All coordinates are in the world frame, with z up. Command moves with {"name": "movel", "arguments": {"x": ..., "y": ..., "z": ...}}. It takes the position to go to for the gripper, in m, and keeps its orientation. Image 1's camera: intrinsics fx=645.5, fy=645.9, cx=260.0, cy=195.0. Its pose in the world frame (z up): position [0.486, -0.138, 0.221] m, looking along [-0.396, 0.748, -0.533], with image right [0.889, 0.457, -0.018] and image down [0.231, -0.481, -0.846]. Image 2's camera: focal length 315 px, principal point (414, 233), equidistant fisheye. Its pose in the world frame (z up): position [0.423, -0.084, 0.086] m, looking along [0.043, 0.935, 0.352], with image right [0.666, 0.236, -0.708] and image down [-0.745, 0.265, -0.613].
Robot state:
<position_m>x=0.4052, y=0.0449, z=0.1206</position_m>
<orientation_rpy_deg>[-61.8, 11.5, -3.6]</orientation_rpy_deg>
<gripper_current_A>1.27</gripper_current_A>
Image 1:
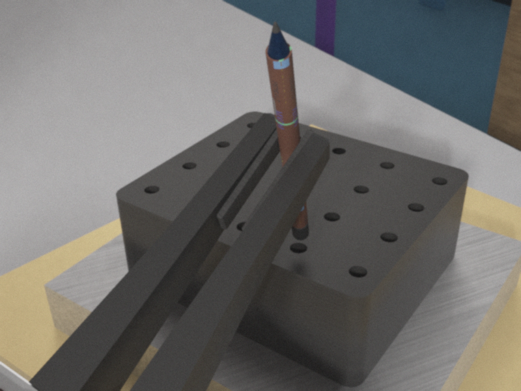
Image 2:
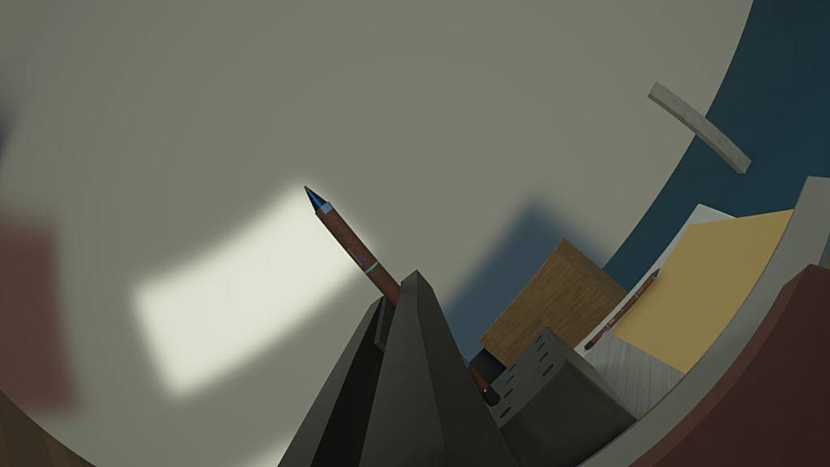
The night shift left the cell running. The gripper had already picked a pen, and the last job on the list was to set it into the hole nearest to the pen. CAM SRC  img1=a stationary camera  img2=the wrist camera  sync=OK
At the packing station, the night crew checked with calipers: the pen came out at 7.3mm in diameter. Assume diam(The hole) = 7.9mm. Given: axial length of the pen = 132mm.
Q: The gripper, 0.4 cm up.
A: {"name": "movel", "arguments": {"x": 0.4052, "y": 0.0449, "z": 0.1246}}
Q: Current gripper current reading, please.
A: 1.27 A
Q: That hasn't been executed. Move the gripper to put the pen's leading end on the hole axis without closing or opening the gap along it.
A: {"name": "movel", "arguments": {"x": 0.4044, "y": 0.0445, "z": 0.1206}}
